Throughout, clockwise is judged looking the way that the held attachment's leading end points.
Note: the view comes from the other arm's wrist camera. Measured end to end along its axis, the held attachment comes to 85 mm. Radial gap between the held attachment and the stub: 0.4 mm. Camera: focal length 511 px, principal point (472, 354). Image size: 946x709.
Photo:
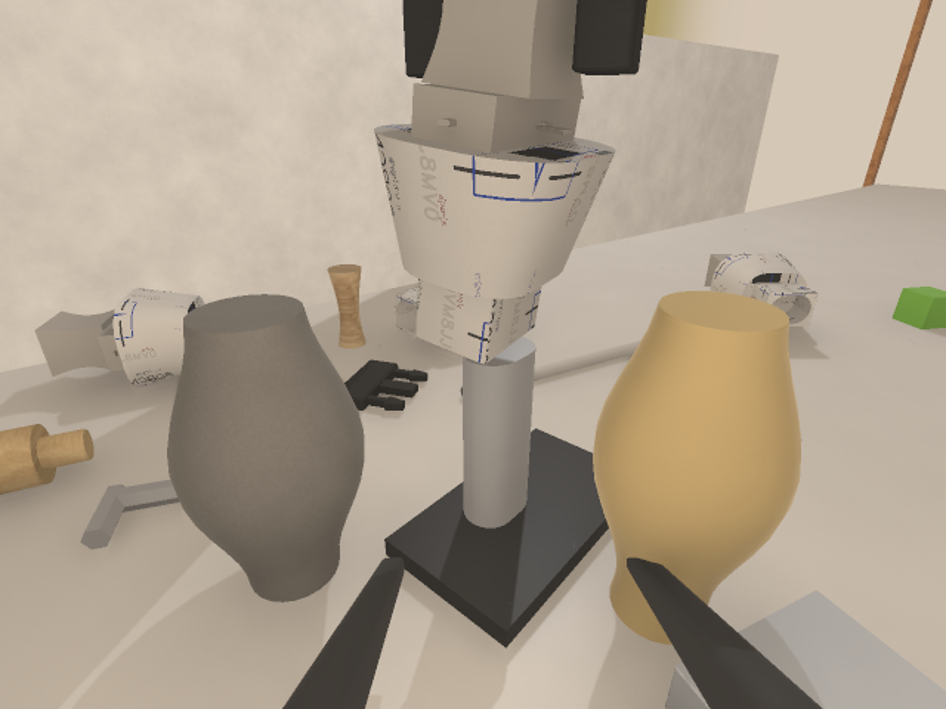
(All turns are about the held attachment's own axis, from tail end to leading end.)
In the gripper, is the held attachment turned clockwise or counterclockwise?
clockwise
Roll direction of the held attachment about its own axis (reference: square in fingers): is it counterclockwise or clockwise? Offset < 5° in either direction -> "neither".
clockwise
